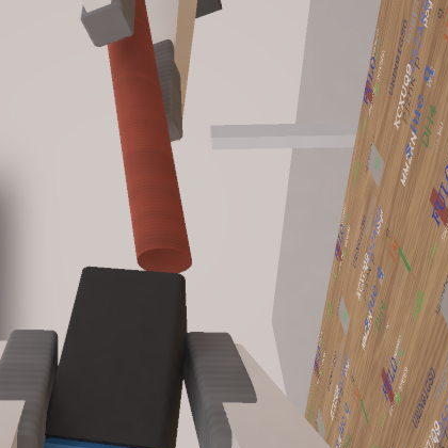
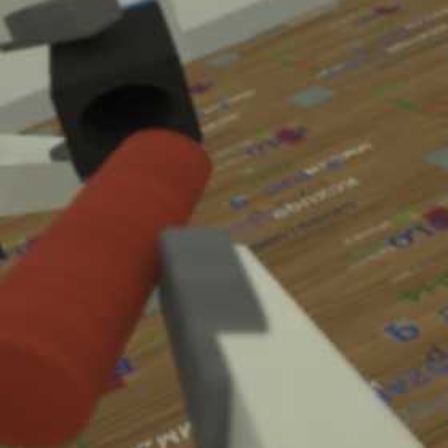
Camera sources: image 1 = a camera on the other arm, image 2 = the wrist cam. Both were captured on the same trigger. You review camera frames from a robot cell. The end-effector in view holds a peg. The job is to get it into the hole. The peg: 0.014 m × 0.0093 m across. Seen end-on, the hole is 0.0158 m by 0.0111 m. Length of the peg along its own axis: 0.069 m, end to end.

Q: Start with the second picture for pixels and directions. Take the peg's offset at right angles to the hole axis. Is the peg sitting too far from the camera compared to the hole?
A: Yes
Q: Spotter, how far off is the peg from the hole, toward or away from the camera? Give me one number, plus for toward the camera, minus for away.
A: -3 mm
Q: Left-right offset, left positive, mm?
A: -4 mm
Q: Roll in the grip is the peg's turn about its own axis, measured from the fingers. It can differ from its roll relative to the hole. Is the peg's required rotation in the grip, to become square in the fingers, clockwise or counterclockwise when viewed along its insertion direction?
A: Counterclockwise
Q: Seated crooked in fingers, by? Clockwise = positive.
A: +8°
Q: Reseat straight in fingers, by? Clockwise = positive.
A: -8°
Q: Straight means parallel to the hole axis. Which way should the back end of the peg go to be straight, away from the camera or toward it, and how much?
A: Away from the camera, 14 degrees.
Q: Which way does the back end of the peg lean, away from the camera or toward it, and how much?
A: Toward the camera, 14 degrees.
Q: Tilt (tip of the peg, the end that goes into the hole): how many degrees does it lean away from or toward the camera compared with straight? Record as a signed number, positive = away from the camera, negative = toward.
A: 14°
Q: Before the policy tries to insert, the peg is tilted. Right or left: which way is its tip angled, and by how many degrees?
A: Right, 15 degrees
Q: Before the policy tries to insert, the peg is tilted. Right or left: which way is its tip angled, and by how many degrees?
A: Right, 15 degrees
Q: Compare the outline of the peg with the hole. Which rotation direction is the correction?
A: Counterclockwise
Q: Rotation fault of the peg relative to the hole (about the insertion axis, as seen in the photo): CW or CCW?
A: CW
